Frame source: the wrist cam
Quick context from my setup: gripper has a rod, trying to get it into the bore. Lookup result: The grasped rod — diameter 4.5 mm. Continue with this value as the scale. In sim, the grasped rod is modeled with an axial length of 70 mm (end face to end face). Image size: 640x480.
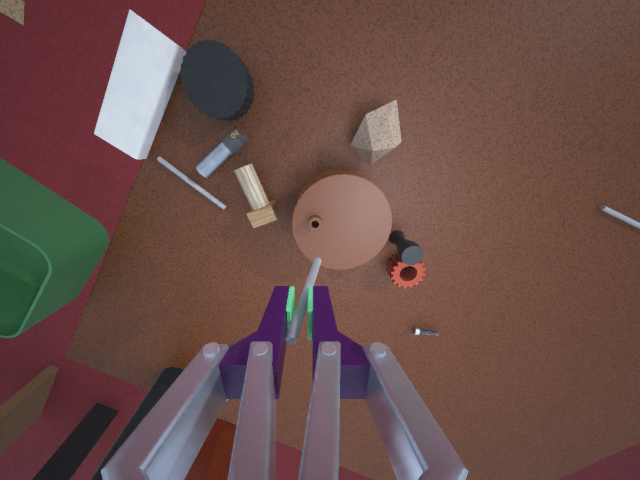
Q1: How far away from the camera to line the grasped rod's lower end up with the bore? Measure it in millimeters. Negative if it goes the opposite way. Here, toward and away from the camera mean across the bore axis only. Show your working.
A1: Tip at (318, 260), bore at (315, 224)
Gap along the axis ≈ 42.0 mm
Pushed straight in, it lands at (317, 236)
Its miss has a component of 11.8 px further from the camera
Scale that way ≈ 1.17 px/mm
Offset = 11.8 / 1.17 = 10.1 mm
So: -10.1

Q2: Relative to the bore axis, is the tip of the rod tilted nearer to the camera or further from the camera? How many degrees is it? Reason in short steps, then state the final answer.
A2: Tip at (318, 260)
50 mm back along its center line: (301, 307)
If it were straight, that would be at (319, 312)
The difference has a component of 3.7 px nearer to the camera
At about 1.81 px/mm, that's 3.7 / 1.81 = 2.0 mm
Its tail end leans asin(2.0 / 50) = 2° that way, so its tip points further from the camera
So: 2° further

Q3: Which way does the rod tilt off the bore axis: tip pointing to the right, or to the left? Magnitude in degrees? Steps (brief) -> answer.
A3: Tip at (318, 260)
50 mm back along its center line: (301, 307)
If it were straight, that would be at (319, 312)
The difference has a component of 18.0 px to the left
At about 2.24 px/mm, that's 18.0 / 2.24 = 8.0 mm
Its tail end leans asin(8.0 / 50) = 9° that way, so its tip points to the right
So: 9° right

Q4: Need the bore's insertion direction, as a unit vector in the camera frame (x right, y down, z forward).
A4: [0.00, -0.40, 0.92]

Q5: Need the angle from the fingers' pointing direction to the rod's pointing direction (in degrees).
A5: 10

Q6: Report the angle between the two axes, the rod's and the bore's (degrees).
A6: 10
